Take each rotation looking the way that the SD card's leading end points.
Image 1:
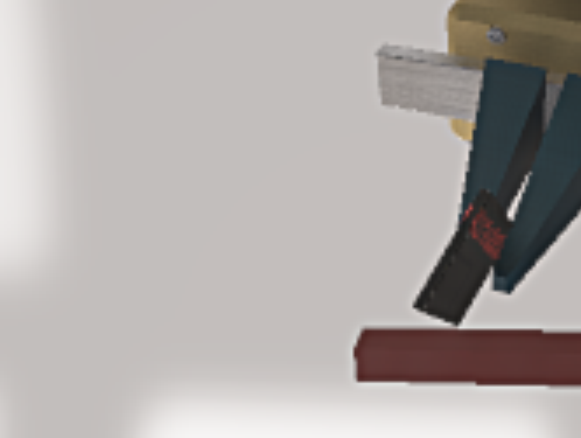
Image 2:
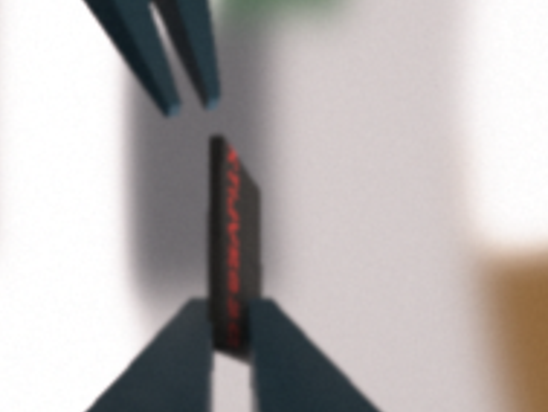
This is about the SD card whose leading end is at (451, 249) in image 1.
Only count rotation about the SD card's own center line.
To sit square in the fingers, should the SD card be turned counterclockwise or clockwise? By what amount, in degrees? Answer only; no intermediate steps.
clockwise, 16°
